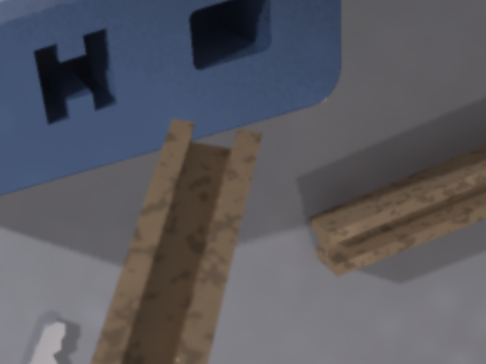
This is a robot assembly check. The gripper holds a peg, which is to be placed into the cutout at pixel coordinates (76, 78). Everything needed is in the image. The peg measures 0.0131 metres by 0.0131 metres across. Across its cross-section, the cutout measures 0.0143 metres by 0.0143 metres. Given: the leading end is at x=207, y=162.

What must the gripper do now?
Swing the peg's back end 20° to the right and 23° toward the top of the picture, pivoting on its leading end. Turn it 16° anticlockwise, as seen from its back end. Move the peg 14 mm to the left and 5 mm toward the top of the picture. Then guide it straight in.

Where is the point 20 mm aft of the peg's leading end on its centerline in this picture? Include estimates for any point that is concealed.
x=182, y=249

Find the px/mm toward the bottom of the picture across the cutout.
5.5

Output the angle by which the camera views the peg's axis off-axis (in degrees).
37°

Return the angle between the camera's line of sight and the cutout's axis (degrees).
13°

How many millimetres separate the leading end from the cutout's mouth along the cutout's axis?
Hard to tell from nearly end-on: roughly 36 to 55 mm. A side view would help.

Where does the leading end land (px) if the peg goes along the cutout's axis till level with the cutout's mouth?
x=143, y=102
